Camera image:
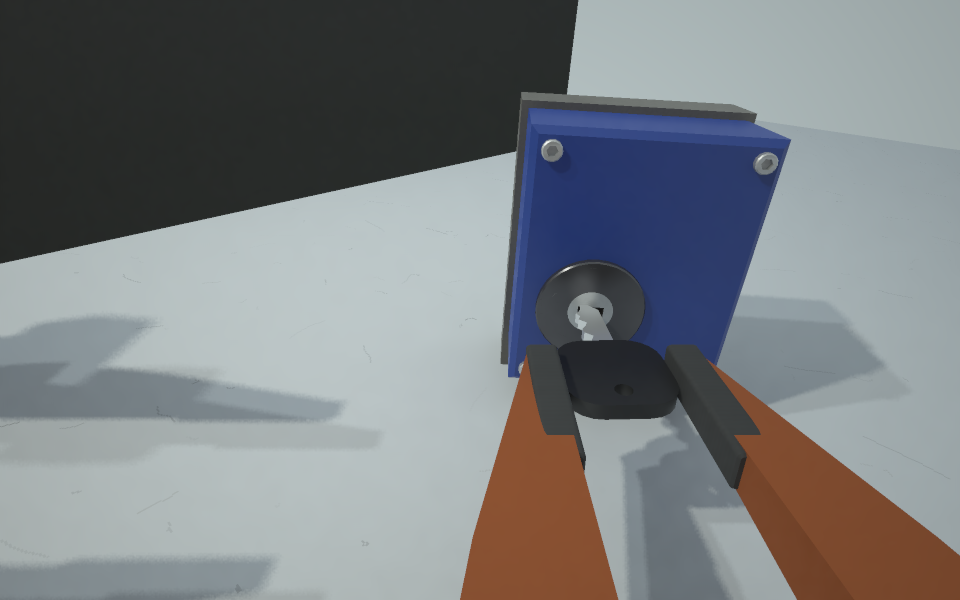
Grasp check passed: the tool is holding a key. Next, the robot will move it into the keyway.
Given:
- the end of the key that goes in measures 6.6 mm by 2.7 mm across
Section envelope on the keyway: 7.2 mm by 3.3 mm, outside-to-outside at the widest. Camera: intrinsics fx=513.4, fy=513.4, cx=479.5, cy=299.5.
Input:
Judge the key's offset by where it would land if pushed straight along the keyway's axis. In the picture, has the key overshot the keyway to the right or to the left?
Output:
It has overshot to the left.

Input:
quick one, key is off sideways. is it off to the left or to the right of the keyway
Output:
to the left

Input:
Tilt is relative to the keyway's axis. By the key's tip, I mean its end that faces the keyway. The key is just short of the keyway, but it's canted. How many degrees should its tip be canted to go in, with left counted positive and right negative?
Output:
-5°

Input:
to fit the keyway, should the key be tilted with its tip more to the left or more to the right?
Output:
right

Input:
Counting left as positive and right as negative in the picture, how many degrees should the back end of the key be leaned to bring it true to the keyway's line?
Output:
5°

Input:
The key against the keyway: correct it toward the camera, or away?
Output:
away

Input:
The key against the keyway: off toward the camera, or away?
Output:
toward the camera
